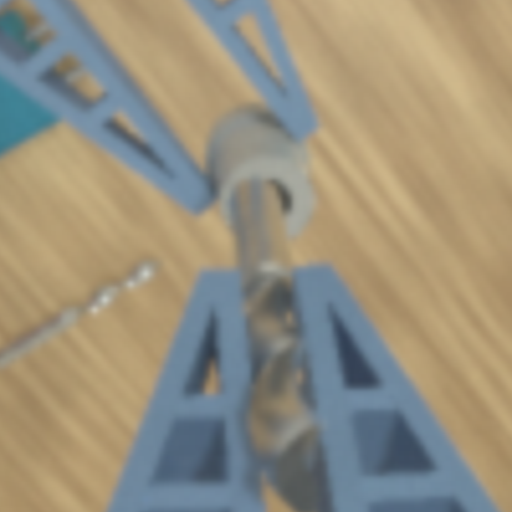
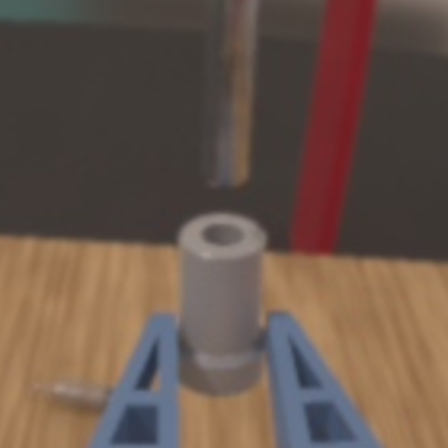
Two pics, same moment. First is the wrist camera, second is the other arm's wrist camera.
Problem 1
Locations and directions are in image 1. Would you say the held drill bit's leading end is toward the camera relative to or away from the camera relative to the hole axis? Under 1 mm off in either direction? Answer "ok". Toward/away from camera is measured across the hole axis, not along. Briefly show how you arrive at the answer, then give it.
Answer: Image 1: leading end at (254, 200), hole at (267, 202)
Image 2: leading end at (224, 178), hole at (222, 234)
Let g be the gap along the axis, d the offset away from image 1's camera, and s the offset to the right in image 1
s ≈ -1.7 mm
In image 1 it looks -0.7 mm out along the axis: 0.31 g + 0.95 d + 0.01 s = -0.7
In image 2 it looks 8.4 mm out along the axis: 0.86 g + 0.48 d + 0.17 s = 8.4
Solving: g = 12.8 mm, d = -4.9 mm
Answer: toward
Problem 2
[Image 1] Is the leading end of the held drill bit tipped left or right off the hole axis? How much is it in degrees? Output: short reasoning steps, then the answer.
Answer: Leading end at (254, 200)
50 mm back along its center line: (277, 357)
If it were straight, that would be at (285, 350)
The difference has a component of 8.9 px left
At about 10.16 px/mm, that's 8.9 / 10.16 = 0.9 mm
Its tail end leans asin(0.9 / 50) = 1° that way, so its leading end points right
Answer: 1° right
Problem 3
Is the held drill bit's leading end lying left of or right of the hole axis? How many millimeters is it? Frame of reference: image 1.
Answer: 1.7 mm left
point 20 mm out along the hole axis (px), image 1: (278, 248)
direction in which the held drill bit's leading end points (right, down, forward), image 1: [0.03, -0.31, 0.95]
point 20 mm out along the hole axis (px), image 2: (225, 119)
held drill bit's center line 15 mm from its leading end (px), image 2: (228, 83)
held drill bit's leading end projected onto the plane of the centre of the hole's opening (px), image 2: (222, 251)
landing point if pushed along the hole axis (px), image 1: (248, 174)
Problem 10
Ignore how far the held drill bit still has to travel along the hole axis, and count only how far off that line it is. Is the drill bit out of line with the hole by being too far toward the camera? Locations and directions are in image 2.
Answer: Yes
